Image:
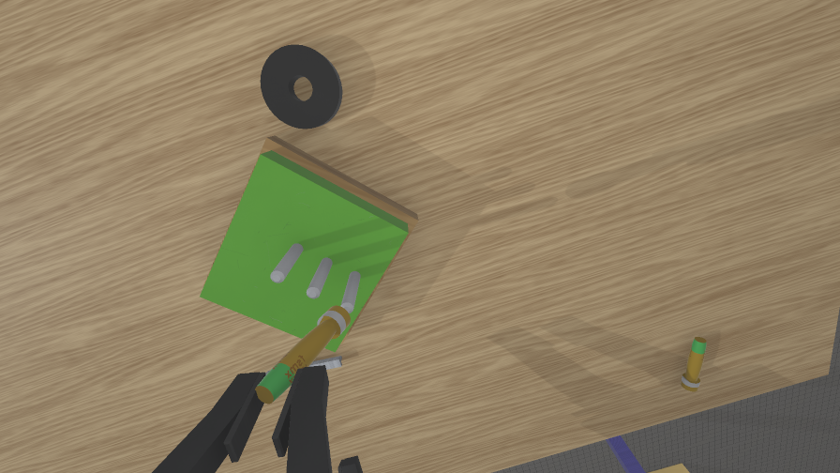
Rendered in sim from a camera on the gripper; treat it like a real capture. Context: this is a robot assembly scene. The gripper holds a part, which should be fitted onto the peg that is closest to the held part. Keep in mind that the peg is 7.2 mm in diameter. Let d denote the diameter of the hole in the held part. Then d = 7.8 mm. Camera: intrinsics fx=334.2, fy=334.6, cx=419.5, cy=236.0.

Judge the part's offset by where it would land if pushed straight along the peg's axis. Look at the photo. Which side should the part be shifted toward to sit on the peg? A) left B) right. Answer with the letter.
B
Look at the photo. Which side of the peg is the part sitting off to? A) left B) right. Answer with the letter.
A
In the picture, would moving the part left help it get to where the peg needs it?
No
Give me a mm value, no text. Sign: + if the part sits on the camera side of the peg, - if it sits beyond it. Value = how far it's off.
1.6
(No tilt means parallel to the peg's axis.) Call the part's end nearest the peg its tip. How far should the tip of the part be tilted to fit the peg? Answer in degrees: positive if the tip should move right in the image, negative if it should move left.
-21°
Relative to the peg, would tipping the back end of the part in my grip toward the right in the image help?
Yes
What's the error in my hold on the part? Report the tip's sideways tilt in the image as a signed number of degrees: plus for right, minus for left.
21°
